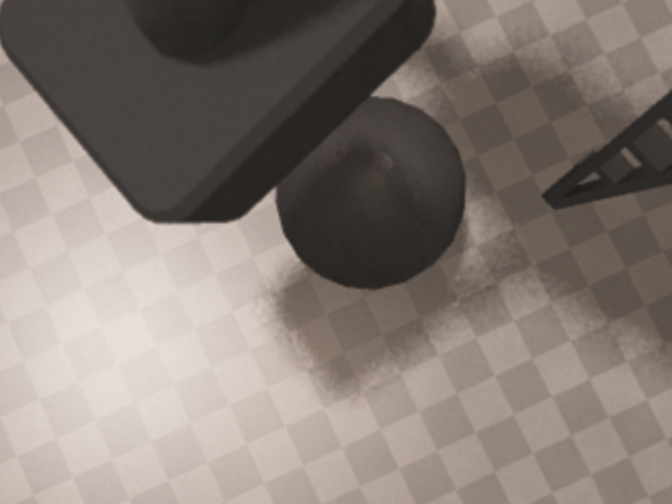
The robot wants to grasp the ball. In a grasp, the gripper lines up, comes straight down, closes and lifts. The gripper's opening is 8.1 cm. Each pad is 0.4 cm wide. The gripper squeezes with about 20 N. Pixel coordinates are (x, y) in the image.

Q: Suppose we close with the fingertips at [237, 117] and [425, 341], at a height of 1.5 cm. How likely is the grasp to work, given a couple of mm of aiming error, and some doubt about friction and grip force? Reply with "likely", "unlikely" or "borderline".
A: borderline
